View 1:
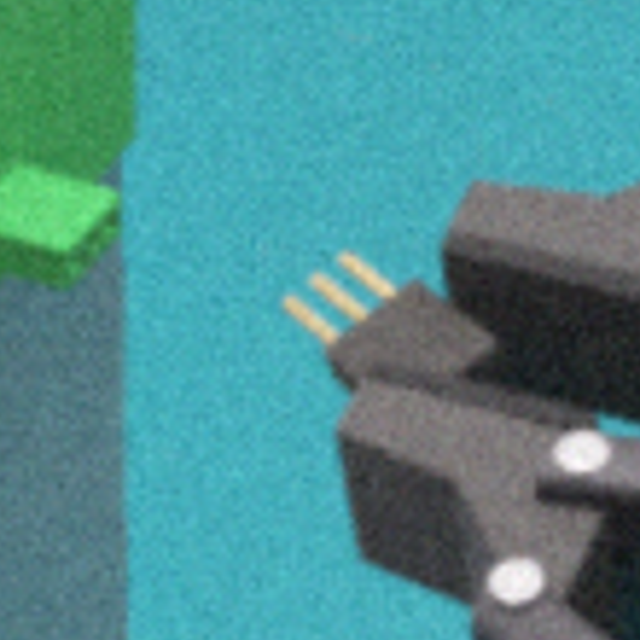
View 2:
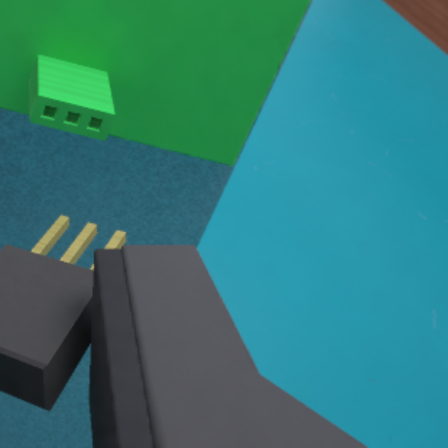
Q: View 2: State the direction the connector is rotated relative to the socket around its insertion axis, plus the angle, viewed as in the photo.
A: counterclockwise, 22°
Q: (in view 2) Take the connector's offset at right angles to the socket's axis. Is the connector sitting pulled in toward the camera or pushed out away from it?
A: Pulled in toward the camera, 1.6 mm.
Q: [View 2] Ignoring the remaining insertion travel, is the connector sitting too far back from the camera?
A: No.
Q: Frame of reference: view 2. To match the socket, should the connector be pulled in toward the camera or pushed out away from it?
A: Pushed out
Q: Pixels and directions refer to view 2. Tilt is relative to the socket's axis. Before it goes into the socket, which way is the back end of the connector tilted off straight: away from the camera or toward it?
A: The back end is tilted 11° toward the camera.
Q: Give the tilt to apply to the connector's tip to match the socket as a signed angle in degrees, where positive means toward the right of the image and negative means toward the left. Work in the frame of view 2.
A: -28°
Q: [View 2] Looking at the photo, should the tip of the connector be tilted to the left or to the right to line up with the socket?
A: To the left.
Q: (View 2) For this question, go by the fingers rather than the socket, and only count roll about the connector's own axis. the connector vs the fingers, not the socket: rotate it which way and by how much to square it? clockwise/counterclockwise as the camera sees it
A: clockwise, 4°
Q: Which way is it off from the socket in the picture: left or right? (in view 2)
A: Right
